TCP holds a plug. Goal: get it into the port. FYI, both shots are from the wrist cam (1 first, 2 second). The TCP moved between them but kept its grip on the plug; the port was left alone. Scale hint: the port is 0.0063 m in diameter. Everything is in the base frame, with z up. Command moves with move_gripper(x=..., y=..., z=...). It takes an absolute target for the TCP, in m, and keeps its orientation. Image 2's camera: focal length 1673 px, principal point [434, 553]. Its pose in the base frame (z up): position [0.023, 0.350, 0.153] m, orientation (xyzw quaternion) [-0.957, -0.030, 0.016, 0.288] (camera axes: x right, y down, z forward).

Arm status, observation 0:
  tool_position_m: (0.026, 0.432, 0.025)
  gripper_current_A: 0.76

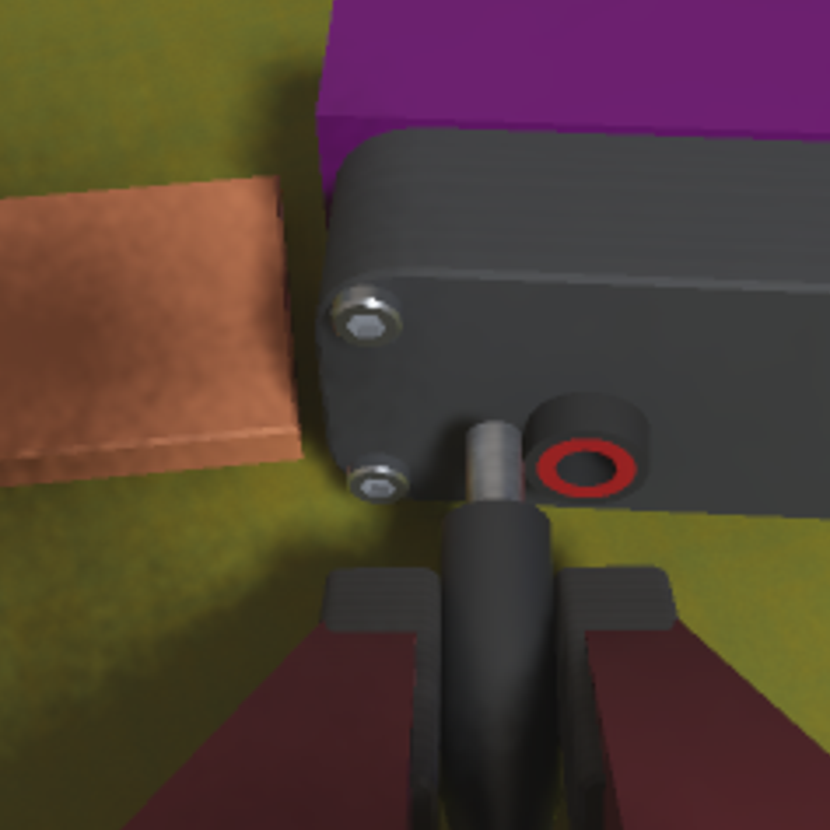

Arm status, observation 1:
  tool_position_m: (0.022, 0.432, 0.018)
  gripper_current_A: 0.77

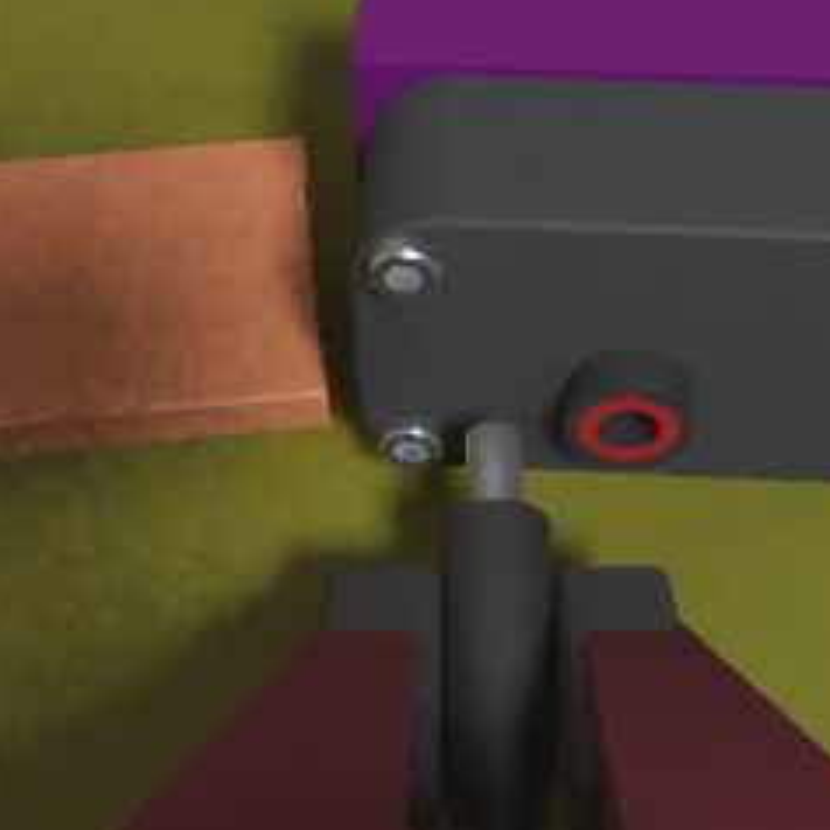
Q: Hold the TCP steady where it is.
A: move_gripper(x=0.022, y=0.432, z=0.018)

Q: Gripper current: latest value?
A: 0.77 A
